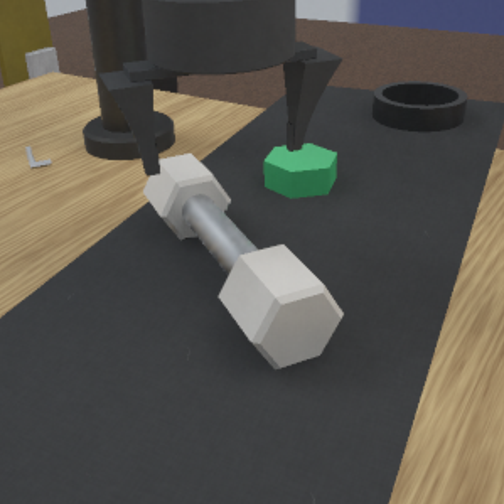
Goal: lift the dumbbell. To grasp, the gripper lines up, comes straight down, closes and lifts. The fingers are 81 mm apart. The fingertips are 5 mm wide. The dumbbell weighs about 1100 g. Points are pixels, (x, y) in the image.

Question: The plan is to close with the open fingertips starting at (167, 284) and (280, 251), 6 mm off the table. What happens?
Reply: It's held firmly, and lifts cleanly.
